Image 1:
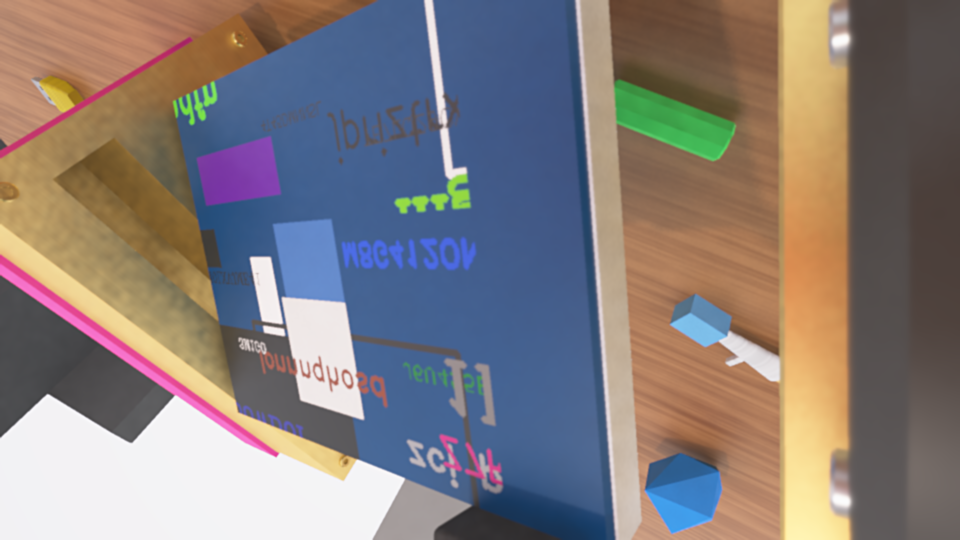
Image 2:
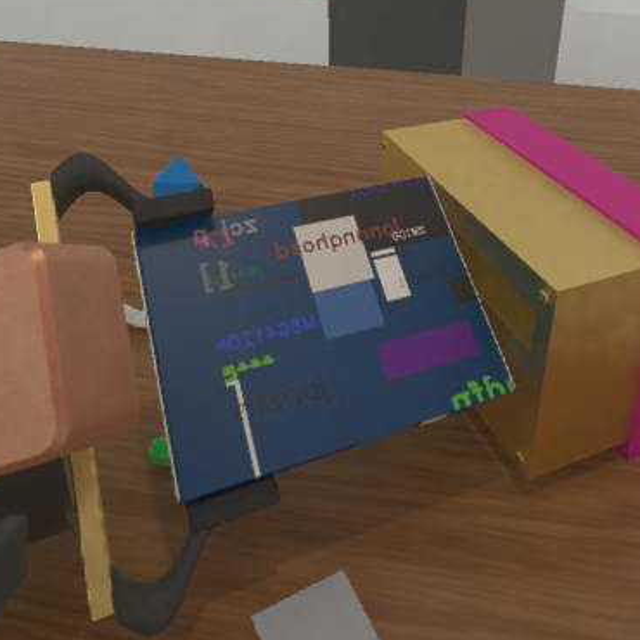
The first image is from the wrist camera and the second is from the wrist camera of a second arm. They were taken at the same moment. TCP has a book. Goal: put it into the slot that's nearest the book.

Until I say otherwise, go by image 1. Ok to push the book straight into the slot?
No. Twist the book 34 degrees anticlockwise, as seen from its back end. Move the book 8 mm toward the bottom of the picture and 2 mm further from the camera. Then slide it straight in.
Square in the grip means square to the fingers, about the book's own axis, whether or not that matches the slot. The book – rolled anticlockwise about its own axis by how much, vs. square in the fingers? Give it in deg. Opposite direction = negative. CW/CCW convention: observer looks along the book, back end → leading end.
10
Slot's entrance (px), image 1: (226, 288)
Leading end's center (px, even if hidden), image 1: (225, 261)
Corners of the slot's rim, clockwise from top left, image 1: (52, 179), (114, 137), (338, 358), (309, 399)
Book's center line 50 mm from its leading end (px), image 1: (330, 262)
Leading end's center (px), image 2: (465, 279)
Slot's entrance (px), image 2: (463, 259)
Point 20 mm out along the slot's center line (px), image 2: (418, 270)
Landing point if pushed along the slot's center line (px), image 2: (471, 277)
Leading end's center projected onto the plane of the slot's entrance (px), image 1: (220, 261)
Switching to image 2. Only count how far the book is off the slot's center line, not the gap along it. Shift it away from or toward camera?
Away
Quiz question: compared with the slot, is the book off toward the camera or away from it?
Toward it
